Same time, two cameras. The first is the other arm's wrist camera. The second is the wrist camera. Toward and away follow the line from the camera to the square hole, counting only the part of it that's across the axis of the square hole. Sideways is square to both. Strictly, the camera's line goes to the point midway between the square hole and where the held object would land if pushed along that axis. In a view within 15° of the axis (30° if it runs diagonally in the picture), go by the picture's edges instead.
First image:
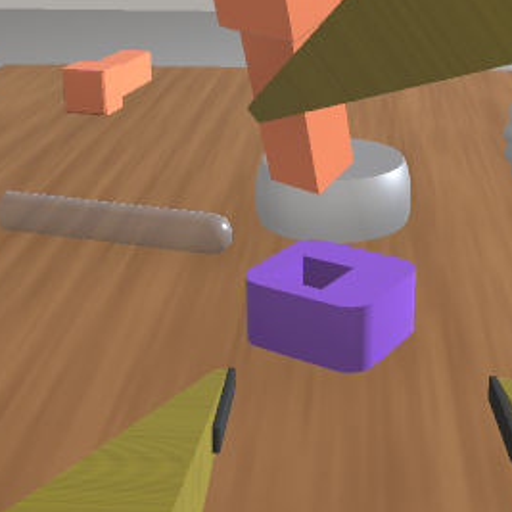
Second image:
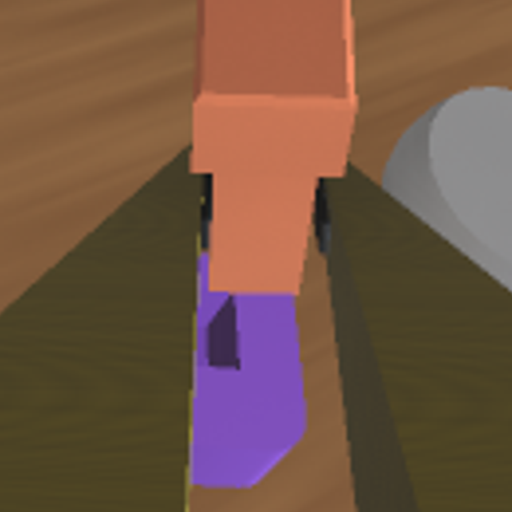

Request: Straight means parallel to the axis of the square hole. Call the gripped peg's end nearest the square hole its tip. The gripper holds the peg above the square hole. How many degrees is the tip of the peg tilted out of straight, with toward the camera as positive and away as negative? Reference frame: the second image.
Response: -12.9°
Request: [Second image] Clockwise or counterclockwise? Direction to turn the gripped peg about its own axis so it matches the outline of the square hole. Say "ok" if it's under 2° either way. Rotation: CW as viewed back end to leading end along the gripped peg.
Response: Counterclockwise
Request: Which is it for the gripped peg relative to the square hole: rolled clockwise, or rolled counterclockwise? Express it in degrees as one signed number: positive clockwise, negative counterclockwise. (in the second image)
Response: 4.5
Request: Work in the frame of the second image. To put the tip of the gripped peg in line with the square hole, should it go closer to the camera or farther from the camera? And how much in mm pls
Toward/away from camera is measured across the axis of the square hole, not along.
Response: 0.8 mm closer
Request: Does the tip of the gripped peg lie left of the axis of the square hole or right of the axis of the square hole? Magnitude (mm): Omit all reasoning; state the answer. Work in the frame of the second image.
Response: 0.5 mm right
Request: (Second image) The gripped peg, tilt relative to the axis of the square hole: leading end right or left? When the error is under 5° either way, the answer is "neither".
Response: Right
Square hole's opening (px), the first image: (312, 271)
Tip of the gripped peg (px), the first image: (312, 171)
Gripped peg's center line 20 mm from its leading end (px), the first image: (299, 97)
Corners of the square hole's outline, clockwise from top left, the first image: (269, 275), (303, 255), (353, 268), (321, 289)
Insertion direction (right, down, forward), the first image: [-0.01, 0.93, 0.36]
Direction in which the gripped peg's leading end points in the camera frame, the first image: [0.13, 0.78, 0.62]
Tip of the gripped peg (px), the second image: (253, 252)
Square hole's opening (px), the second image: (196, 324)
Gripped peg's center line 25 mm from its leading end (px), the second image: (261, 171)
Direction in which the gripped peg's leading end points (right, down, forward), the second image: [-0.03, 0.64, 0.77]
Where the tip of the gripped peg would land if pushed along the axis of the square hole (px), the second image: (201, 323)
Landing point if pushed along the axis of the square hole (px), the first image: (312, 270)
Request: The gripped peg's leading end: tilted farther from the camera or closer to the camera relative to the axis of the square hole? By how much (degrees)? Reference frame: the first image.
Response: 16.9° farther
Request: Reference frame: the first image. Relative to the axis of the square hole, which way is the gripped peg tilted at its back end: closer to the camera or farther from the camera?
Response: Closer
